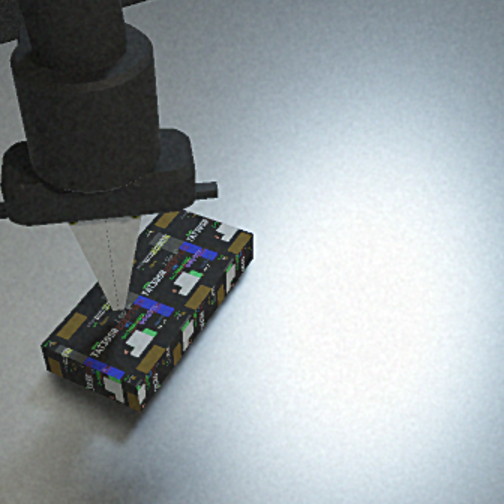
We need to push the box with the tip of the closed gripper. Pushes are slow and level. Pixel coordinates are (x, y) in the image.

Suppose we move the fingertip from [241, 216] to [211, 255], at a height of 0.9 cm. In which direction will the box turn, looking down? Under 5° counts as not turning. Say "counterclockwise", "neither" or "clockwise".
neither
